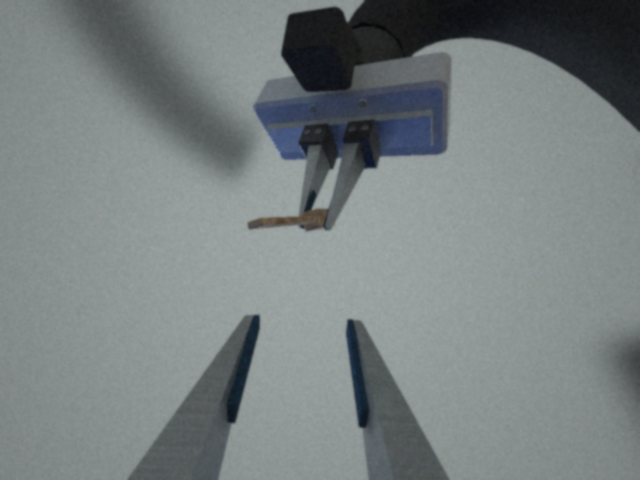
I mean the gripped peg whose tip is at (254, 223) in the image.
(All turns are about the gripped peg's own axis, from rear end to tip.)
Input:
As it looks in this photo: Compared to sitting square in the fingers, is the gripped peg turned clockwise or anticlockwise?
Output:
Anticlockwise
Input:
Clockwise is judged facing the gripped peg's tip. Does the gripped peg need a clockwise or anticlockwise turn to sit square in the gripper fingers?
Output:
Clockwise
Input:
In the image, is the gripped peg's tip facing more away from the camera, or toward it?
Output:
Toward
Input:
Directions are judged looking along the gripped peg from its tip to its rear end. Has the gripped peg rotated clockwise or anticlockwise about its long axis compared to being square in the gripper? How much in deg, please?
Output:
19° anticlockwise
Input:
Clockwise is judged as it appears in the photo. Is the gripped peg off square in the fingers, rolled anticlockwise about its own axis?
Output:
Yes
